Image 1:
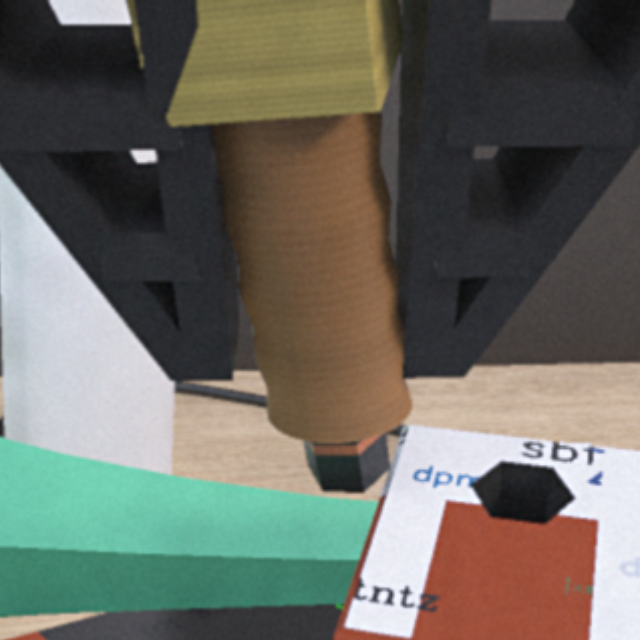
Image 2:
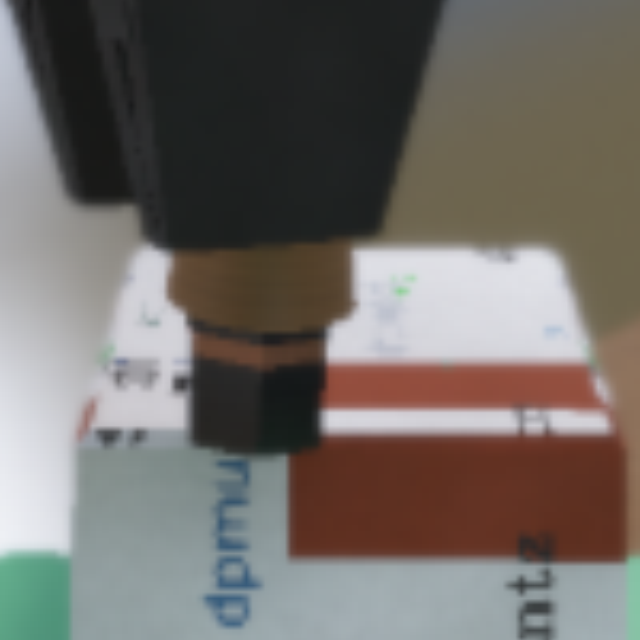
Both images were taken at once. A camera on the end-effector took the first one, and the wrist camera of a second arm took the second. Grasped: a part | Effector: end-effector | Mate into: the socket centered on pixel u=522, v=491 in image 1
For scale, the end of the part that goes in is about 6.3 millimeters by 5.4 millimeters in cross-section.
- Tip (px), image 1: [349, 469]
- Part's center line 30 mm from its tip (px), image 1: [281, 59]
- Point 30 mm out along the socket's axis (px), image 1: [567, 61]
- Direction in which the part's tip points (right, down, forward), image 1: [0.14, 0.75, 0.65]
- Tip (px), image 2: [252, 436]
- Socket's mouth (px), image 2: [246, 384]
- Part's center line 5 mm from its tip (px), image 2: [259, 316]
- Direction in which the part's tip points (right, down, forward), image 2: [-0.06, 1.00, 0.06]
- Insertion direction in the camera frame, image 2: [-0.01, 1.00, -0.02]
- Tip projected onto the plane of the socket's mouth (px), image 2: [252, 446]
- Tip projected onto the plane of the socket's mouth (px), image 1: [349, 473]

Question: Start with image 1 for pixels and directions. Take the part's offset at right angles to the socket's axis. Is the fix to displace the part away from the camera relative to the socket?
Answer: No

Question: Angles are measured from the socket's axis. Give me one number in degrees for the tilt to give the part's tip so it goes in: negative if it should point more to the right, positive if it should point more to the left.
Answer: +5°

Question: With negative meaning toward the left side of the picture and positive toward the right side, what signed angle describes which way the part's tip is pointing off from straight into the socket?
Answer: +5°

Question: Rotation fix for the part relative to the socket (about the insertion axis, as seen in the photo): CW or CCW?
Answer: CW

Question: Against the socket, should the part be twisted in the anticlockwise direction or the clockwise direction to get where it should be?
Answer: clockwise

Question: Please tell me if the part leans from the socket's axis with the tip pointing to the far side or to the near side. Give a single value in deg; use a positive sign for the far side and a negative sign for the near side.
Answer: 2

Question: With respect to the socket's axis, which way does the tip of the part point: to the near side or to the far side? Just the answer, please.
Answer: Far side

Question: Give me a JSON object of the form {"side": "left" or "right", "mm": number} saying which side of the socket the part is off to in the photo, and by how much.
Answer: {"side": "left", "mm": 12.6}
